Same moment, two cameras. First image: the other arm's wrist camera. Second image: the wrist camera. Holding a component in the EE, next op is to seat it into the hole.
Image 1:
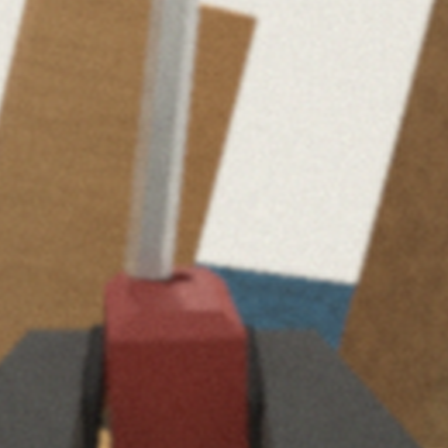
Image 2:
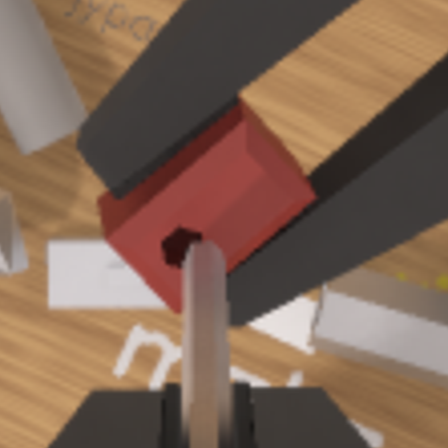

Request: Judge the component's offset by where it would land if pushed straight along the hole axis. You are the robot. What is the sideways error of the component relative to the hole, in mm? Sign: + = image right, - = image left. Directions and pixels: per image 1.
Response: -2 mm
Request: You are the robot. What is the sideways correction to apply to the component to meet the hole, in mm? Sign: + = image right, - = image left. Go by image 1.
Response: +2 mm
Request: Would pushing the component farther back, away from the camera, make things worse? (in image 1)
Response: No
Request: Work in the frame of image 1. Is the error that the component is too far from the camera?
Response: No
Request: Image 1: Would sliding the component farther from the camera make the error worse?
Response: No
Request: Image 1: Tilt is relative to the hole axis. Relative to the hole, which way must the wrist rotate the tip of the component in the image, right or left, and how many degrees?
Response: Right, 6 degrees
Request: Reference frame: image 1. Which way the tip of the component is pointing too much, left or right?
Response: It points too much to the left.
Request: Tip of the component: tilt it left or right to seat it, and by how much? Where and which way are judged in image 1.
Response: Right by 6°
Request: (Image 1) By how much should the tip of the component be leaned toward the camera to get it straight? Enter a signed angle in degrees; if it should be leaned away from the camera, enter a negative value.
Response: -3°
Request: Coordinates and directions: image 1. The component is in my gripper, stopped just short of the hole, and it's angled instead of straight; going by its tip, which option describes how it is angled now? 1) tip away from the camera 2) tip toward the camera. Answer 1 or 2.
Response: 2
